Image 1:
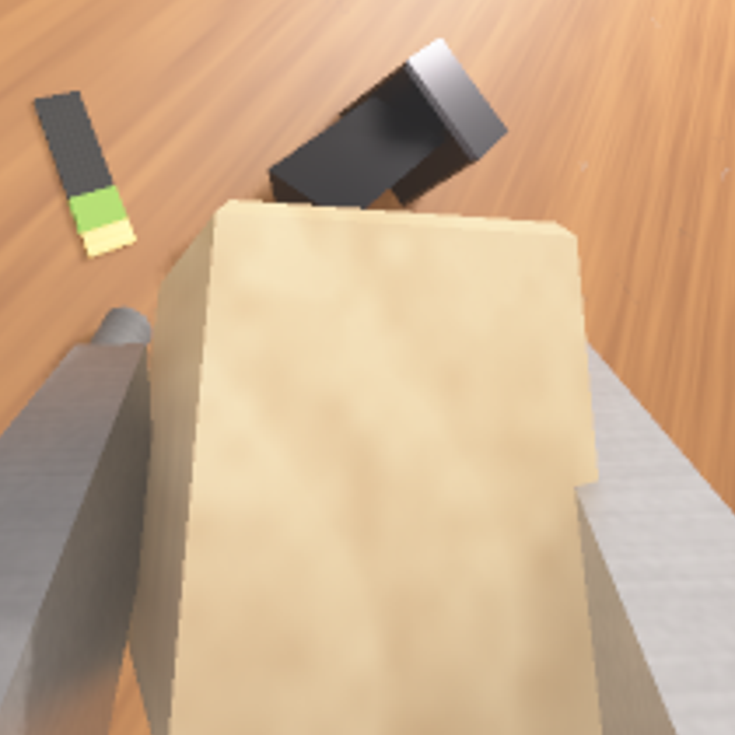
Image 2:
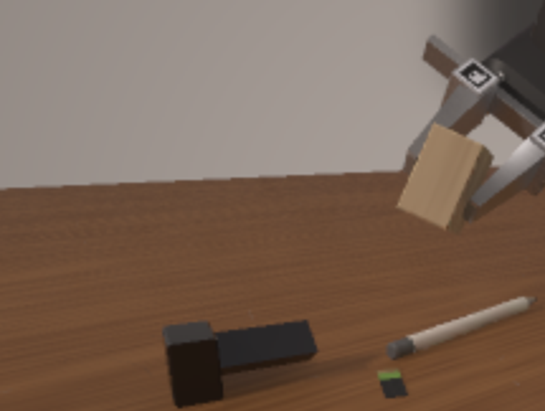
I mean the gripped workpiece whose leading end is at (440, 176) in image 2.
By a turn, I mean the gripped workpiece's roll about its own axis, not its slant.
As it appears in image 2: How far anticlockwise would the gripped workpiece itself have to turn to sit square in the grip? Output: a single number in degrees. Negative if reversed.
-14
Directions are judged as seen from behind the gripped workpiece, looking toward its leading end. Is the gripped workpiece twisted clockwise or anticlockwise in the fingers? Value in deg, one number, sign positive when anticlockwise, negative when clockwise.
-14
